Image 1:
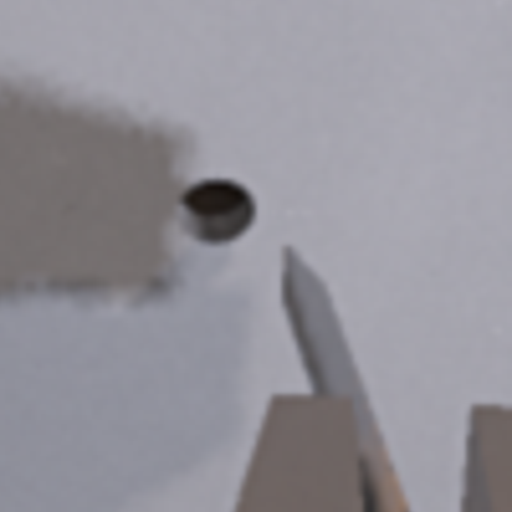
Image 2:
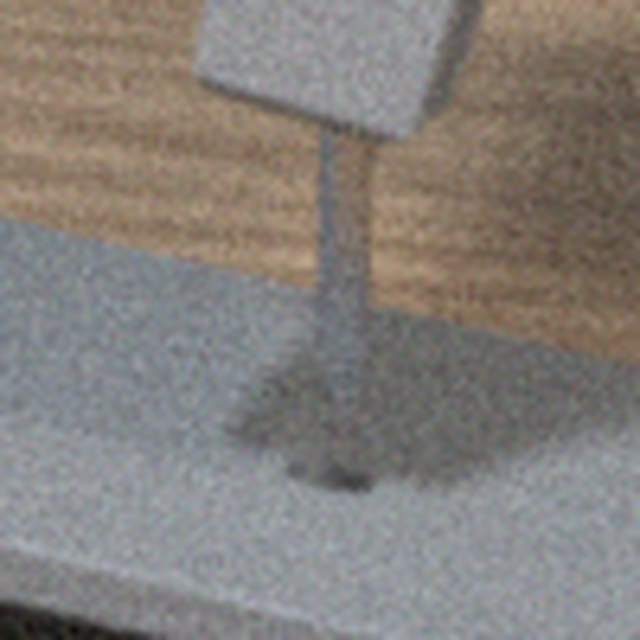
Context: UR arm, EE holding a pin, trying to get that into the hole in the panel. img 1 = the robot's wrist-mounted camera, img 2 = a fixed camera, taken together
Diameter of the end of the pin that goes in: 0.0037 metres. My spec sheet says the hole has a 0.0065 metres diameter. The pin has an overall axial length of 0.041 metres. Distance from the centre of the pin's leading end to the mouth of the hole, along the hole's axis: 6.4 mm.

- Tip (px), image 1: [287, 248]
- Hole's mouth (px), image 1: [216, 211]
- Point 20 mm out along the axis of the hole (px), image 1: [238, 362]
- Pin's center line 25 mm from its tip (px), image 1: [371, 484]
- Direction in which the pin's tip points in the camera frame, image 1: [-0.14, -0.52, 0.85]
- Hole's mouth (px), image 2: [330, 477]
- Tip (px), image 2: [340, 413]
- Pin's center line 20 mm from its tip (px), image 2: [346, 149]
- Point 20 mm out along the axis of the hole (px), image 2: [373, 210]
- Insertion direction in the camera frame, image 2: [-0.12, 0.98, 0.19]
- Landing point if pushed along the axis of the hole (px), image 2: [327, 498]
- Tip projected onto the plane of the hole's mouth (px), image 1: [279, 204]
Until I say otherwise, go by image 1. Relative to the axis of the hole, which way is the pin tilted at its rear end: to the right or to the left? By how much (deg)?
Right, 6°
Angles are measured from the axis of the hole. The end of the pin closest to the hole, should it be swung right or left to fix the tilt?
It should be swung right.
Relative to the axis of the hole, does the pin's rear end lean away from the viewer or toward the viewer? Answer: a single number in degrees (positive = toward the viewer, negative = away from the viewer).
-8
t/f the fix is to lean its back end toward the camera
true
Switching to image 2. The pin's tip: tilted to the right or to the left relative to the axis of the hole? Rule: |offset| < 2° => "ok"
Right
